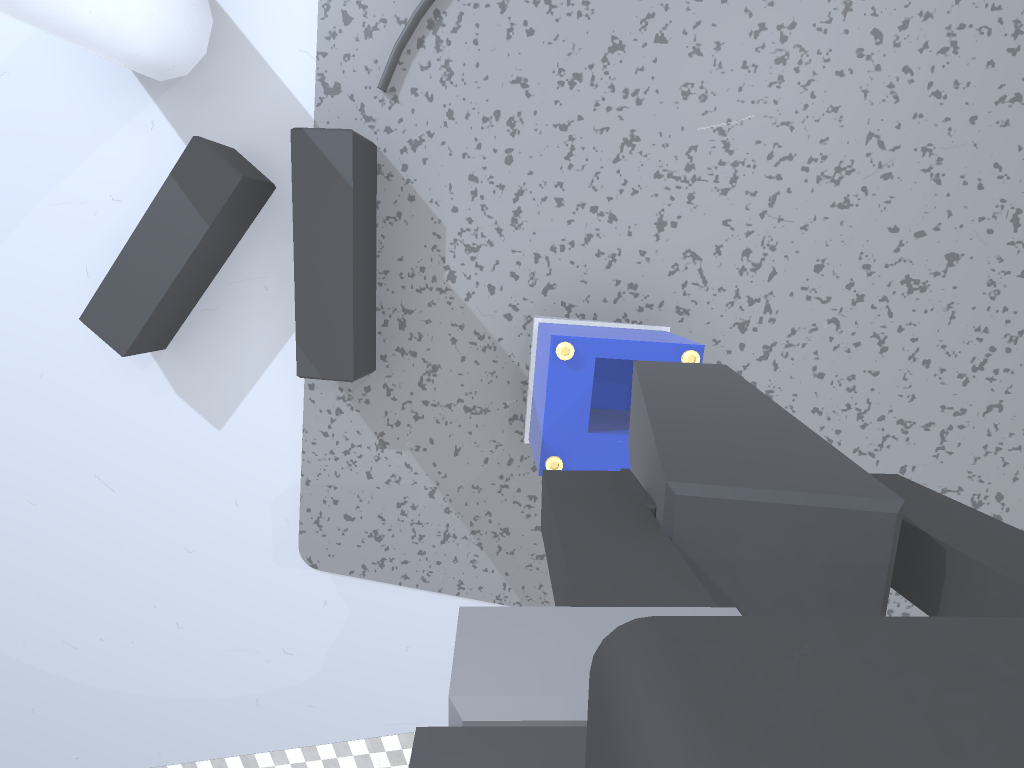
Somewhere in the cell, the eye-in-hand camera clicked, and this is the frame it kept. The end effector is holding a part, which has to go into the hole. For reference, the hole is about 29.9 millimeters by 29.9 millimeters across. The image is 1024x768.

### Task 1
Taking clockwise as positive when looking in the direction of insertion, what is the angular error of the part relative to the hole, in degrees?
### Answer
-3°
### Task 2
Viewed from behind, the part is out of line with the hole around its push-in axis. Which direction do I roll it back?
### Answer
Clockwise
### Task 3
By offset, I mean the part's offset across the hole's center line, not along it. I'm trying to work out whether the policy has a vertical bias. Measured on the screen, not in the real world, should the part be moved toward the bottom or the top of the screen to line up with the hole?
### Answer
Bottom
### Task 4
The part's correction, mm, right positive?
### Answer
-4.0 mm
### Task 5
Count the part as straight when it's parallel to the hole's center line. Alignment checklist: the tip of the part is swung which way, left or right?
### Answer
right
